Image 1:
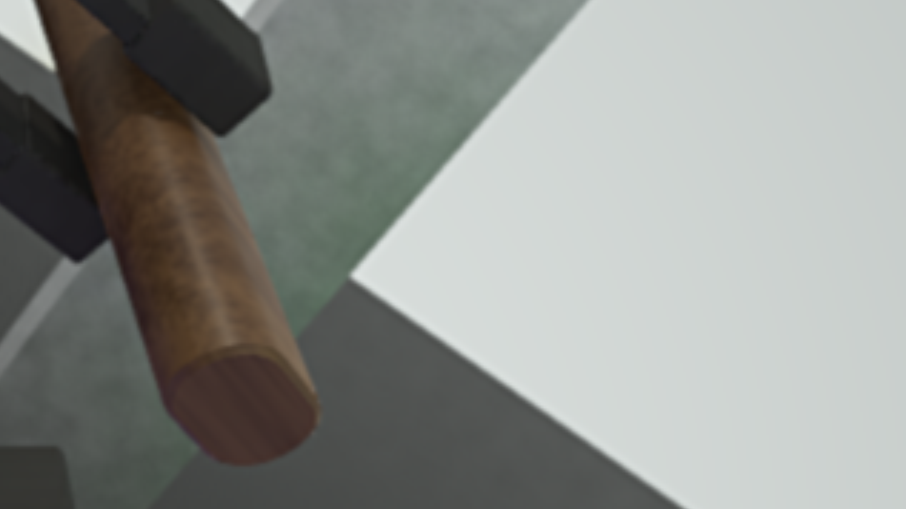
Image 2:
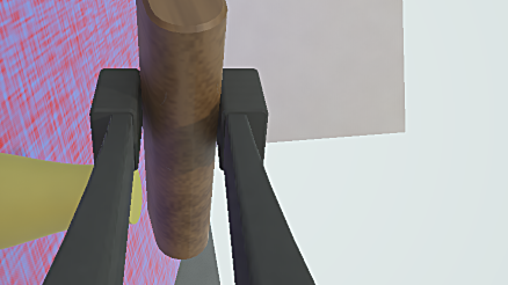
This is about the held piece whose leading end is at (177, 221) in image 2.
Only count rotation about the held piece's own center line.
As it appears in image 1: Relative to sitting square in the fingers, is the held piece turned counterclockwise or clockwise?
clockwise
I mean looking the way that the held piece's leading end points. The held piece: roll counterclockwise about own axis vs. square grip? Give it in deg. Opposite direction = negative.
+14.2
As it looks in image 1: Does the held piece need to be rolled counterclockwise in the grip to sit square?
yes
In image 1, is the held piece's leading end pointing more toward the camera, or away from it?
toward
